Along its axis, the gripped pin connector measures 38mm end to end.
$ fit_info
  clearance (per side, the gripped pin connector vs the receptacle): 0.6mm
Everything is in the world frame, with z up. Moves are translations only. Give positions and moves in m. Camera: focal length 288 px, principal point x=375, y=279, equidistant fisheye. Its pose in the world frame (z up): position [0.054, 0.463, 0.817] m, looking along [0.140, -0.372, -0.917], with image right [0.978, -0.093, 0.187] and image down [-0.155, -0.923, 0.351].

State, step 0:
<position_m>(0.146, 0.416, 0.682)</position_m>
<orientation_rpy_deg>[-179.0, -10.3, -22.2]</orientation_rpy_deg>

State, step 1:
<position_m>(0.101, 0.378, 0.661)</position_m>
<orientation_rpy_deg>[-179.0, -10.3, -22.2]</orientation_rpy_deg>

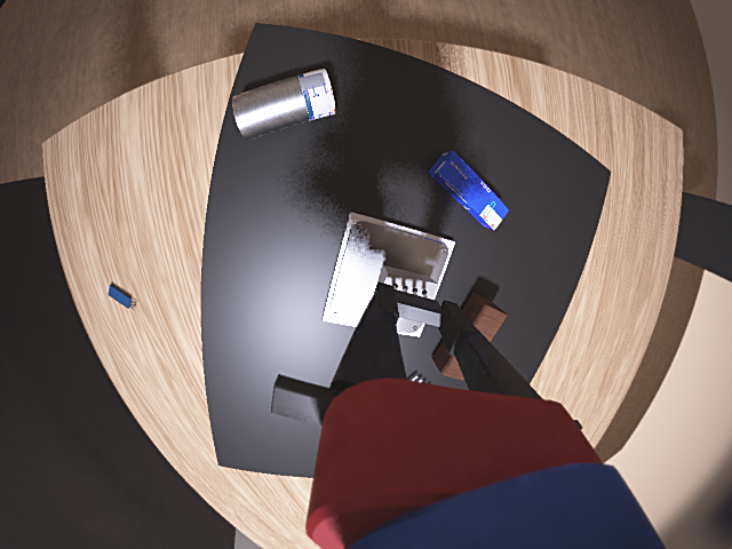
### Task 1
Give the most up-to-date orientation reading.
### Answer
[-179.0, -10.3, -22.2]
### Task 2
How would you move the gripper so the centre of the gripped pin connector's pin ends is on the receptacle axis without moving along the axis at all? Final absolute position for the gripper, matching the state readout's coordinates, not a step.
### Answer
(0.103, 0.378, 0.661)
